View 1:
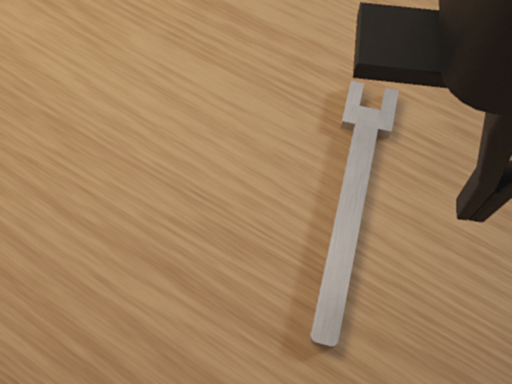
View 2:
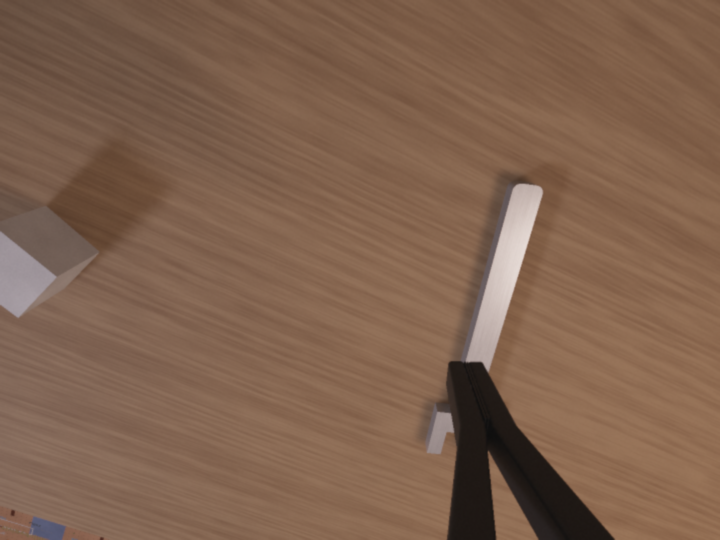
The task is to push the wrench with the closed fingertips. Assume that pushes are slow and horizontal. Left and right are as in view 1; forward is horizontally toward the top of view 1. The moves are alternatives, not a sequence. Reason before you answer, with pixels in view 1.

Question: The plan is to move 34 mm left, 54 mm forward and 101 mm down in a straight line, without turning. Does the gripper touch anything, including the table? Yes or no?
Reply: Path of the gripper's tip: (469, 210) to (345, 198)
Height above the table: 103 mm to 2 mm
After 112 mm, a finger hits the wrench at (350, 191).
Answer: Yes

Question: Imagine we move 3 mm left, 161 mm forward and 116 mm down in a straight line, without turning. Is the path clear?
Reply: Path of the gripper's tip: (469, 210) to (371, 80)
Height above the table: 103 mm to -13 mm
After 161 mm, a finger hits the wrench at (383, 101).
Answer: No.
